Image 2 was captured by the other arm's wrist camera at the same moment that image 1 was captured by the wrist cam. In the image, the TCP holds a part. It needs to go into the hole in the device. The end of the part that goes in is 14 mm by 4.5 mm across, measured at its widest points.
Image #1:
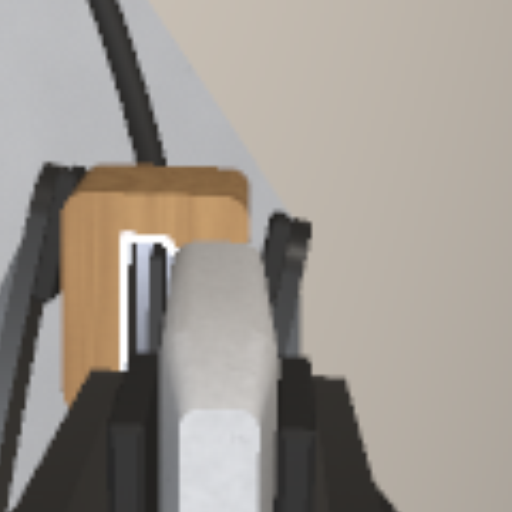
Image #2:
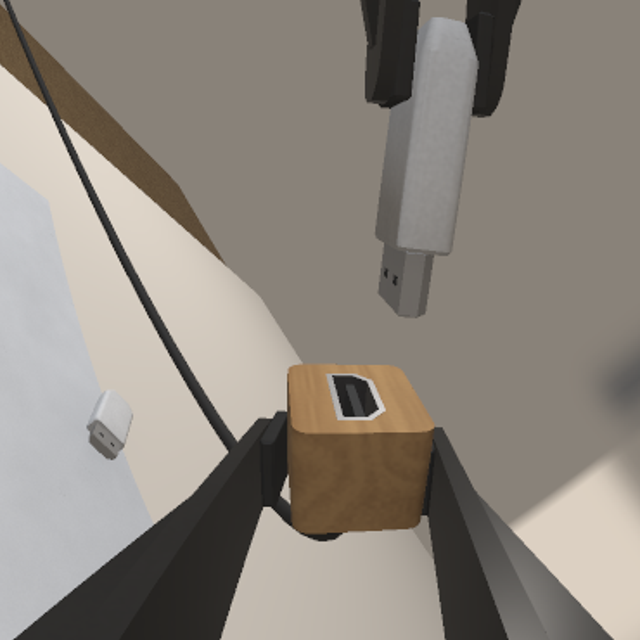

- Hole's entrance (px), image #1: (154, 312)
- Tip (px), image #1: (215, 313)
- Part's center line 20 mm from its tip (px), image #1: (216, 383)
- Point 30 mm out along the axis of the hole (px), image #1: (125, 419)
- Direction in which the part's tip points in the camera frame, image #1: [-0.08, -0.29, 0.95]
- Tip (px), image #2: (401, 305)
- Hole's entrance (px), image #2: (355, 394)
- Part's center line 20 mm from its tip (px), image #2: (419, 170)
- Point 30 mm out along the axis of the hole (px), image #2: (371, 185)
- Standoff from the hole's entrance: 12.6 mm
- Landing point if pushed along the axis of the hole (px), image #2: (393, 384)
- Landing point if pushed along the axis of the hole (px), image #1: (219, 277)
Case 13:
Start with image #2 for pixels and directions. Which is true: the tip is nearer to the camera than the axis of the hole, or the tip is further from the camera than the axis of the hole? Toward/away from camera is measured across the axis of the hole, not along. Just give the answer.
Further
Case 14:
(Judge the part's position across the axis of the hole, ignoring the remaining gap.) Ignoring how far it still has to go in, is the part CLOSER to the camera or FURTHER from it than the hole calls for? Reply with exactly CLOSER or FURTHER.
FURTHER
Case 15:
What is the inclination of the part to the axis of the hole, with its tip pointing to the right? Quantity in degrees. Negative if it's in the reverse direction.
-1.8
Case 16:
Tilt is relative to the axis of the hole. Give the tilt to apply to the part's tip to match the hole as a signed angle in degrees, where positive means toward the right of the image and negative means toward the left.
+1.8°
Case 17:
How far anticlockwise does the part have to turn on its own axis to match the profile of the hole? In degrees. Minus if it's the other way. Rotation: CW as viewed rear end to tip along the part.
-0.5
